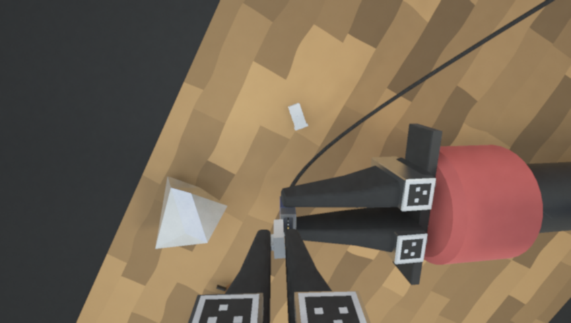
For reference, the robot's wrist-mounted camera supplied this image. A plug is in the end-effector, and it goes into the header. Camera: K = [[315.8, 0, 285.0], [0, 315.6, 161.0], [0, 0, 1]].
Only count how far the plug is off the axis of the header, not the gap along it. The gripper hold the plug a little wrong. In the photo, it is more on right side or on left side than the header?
Left side
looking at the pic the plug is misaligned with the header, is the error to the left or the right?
to the left
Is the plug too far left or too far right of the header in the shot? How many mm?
Left, 5 mm
